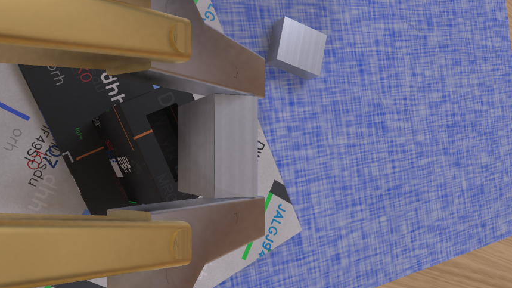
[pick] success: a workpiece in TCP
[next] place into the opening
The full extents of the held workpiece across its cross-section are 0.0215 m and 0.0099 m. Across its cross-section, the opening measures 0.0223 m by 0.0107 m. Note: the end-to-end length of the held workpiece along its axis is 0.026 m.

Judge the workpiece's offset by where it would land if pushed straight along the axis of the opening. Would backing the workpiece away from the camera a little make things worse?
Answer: No

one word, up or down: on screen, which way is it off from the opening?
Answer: down

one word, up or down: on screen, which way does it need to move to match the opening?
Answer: up

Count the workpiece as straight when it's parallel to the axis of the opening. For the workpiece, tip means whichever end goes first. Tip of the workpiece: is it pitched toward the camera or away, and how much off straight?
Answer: Away, 3°

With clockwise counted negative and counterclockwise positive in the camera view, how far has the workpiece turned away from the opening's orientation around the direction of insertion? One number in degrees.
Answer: -24°

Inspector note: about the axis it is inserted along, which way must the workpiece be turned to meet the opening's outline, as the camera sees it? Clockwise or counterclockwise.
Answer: counterclockwise

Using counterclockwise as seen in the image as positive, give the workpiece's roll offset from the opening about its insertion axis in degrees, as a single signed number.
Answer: -24
